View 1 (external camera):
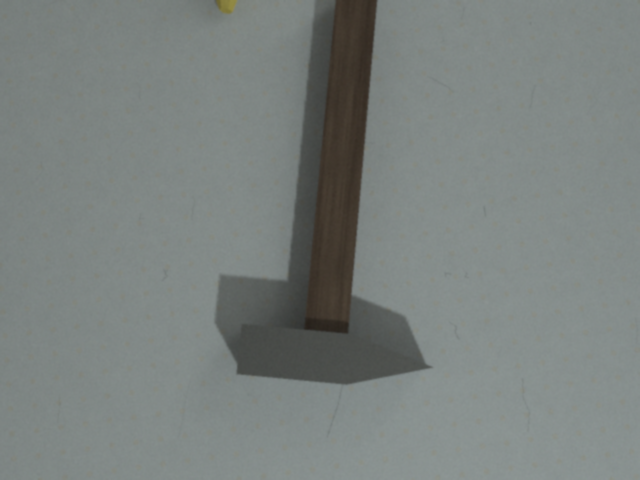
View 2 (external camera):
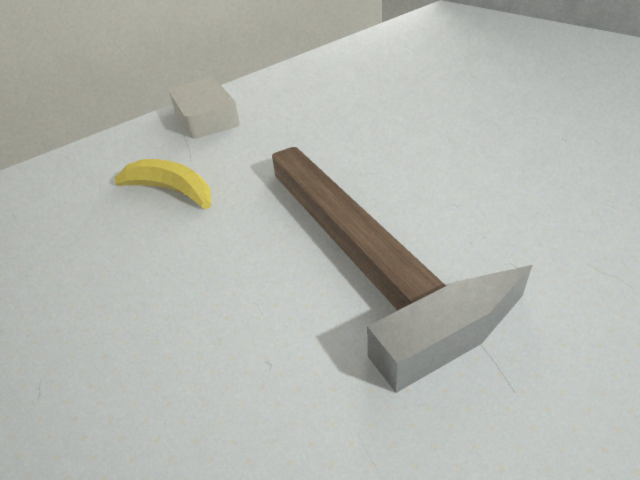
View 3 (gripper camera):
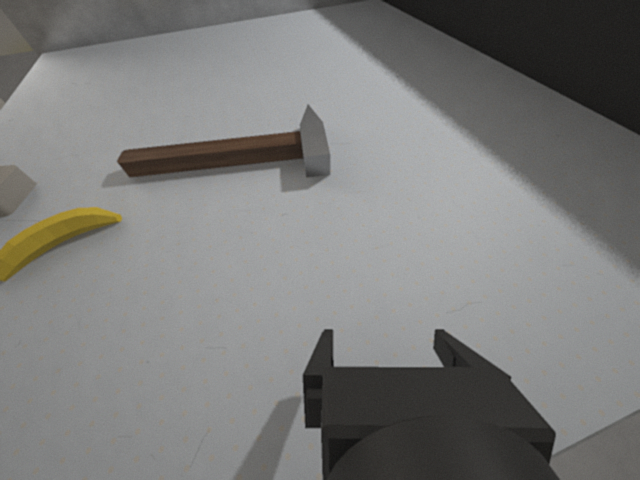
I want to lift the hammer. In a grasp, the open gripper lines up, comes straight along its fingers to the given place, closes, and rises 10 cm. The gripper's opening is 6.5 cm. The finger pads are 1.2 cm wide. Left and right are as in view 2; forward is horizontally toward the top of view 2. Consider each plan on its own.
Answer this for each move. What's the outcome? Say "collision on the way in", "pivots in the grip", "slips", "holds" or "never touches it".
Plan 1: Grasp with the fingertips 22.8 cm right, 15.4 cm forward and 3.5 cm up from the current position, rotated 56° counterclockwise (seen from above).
never touches it
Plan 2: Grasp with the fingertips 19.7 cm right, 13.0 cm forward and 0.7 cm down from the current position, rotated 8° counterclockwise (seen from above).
holds
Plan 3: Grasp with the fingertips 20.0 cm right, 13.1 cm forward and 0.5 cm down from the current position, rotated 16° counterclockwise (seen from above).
holds
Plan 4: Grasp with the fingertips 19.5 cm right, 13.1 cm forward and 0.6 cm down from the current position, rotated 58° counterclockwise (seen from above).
collision on the way in
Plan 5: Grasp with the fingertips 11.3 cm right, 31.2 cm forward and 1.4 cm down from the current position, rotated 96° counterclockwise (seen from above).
pivots in the grip
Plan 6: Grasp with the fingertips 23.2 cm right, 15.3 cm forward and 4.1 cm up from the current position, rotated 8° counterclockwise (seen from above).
never touches it
